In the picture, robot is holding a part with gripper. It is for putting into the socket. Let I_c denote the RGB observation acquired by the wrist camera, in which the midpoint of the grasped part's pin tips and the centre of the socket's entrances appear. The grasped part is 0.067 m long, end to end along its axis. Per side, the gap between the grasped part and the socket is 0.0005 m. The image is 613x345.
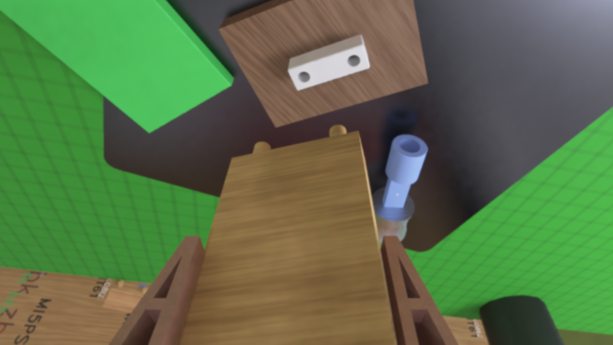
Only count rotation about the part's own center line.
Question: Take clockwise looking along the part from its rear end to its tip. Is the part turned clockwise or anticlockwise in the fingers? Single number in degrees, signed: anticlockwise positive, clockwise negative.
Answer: +15
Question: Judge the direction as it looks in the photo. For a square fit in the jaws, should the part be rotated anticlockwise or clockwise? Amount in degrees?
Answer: 15° clockwise
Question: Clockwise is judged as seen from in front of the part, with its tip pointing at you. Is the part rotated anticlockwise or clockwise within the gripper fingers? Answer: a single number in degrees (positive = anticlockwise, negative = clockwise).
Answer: -15
